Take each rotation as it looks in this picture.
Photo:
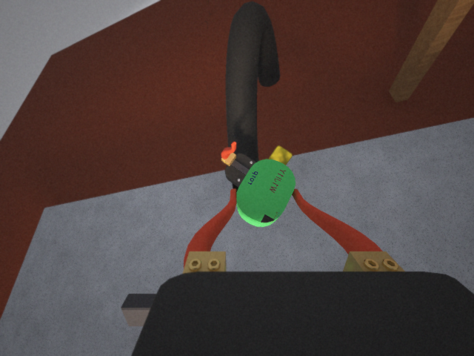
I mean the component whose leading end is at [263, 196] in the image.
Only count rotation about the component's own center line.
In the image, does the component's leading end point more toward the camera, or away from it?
Away

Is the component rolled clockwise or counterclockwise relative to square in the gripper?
Clockwise

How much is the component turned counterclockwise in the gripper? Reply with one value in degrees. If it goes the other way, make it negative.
-30.2
